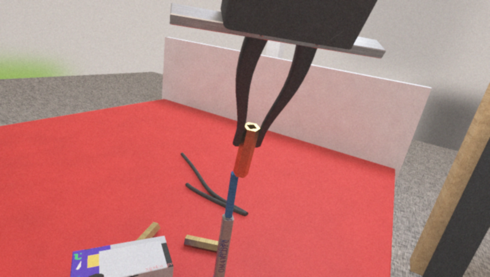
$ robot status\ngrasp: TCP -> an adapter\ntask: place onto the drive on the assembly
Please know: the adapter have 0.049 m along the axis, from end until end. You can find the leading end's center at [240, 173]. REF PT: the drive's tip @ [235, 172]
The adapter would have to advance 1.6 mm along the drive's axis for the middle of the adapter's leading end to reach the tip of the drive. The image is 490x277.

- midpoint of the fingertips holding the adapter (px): [246, 145]
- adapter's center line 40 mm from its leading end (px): [249, 136]
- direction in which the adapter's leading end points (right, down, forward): [-0.20, 0.81, 0.55]
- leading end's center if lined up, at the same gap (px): [235, 170]
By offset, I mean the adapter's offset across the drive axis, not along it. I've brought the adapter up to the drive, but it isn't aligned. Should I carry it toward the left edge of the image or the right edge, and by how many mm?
The left edge, 5 mm
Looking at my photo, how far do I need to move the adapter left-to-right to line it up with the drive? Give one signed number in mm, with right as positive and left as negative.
-5 mm
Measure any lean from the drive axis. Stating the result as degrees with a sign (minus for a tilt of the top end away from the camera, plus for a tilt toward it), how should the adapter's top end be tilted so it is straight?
-13°
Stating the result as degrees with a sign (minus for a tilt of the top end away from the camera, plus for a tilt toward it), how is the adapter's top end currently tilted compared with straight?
+13°
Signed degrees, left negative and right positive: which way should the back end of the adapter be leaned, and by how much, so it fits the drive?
-3°
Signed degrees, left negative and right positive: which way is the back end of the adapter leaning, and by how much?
+3°
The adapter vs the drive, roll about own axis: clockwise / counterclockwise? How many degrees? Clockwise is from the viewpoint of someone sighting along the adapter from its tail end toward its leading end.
Hard to tell from this view: probably between 11° counterclockwise and 45° counterclockwise. I'd look again from closer, or from another side.
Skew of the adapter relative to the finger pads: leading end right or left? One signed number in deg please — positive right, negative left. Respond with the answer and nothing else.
0
